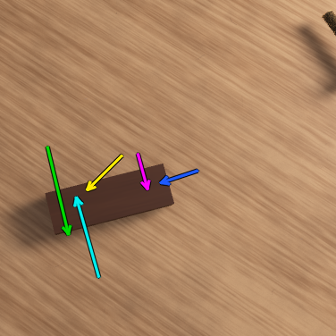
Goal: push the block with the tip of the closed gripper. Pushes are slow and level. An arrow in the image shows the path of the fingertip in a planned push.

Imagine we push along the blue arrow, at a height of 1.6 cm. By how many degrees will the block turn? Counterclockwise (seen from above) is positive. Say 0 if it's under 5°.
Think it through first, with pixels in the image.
The push goes from [197, 170] to [161, 182].
In the image, it goes mostly left.
The center of mass is at [109, 199].
The push's line passes through the center of mass.
Pushing left, through the center of mass, slides it with almost no turn.
Answer: 0
